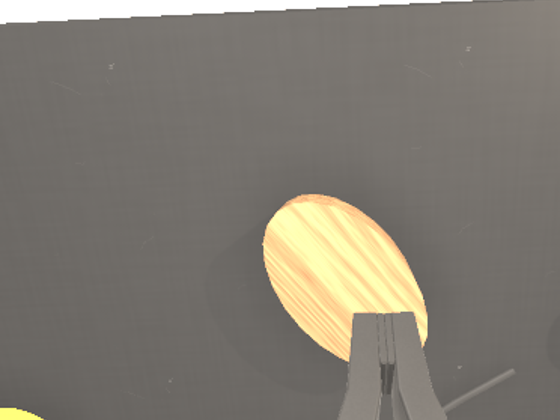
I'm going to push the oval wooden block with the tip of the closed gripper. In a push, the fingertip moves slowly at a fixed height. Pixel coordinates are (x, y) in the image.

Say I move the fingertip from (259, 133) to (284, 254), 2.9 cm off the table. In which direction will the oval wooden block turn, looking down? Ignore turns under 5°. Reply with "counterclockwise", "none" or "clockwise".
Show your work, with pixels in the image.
In the image, it goes mostly down.
The center of mass is at (347, 281). Projected to the push's height, it's at (347, 288).
The push's line passes left of the center of mass.
Pushing down, left of the center of mass, turns it counterclockwise.
Answer: counterclockwise
